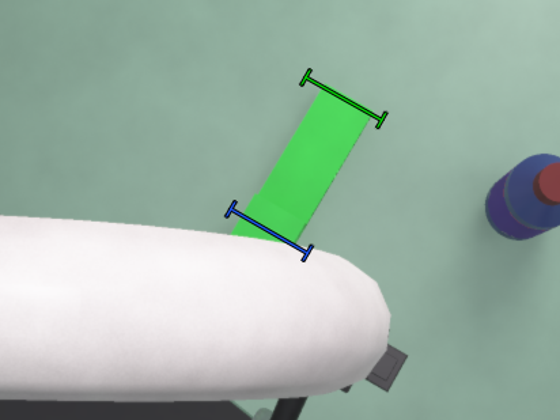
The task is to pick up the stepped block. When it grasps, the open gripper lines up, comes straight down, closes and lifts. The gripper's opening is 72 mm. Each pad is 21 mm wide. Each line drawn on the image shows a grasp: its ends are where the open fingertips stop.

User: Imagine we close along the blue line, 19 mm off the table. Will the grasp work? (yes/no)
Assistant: yes
